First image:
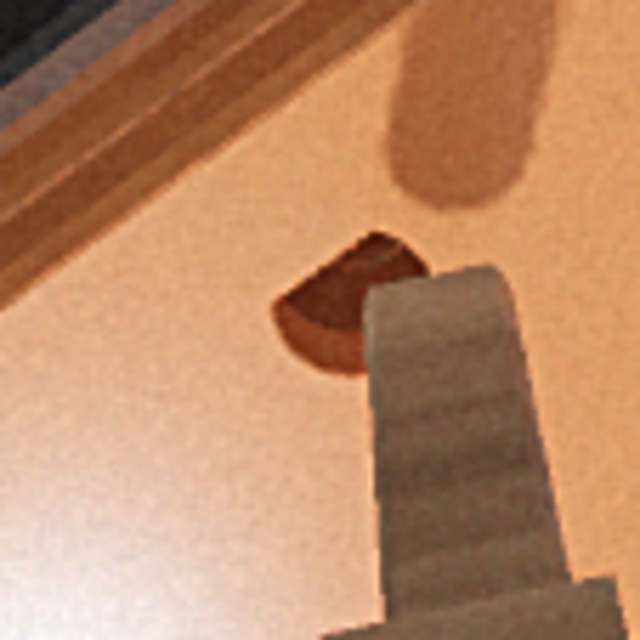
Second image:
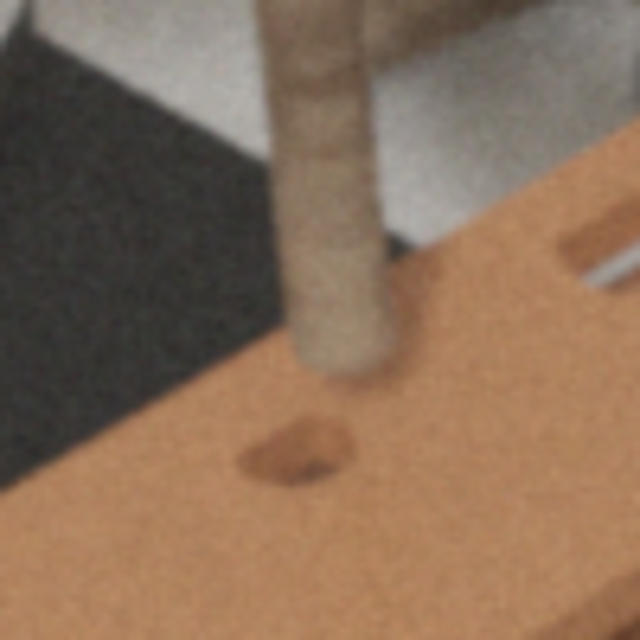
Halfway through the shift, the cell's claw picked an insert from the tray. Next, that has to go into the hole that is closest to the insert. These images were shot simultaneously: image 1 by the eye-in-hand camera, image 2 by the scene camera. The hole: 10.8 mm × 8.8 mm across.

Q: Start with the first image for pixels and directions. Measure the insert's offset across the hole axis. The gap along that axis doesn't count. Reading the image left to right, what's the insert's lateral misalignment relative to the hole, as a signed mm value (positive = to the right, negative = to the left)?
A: +5.4 mm
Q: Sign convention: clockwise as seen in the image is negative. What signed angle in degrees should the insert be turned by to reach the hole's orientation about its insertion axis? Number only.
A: 25.8
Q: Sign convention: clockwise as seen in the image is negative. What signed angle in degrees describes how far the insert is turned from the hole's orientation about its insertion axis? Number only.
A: -25.8
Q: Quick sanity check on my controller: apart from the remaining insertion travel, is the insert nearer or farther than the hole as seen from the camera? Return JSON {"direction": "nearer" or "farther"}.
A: {"direction": "nearer"}
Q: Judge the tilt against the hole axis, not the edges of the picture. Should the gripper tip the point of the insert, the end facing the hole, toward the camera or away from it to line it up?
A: Toward the camera
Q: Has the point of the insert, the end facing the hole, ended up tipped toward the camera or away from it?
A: Away from it
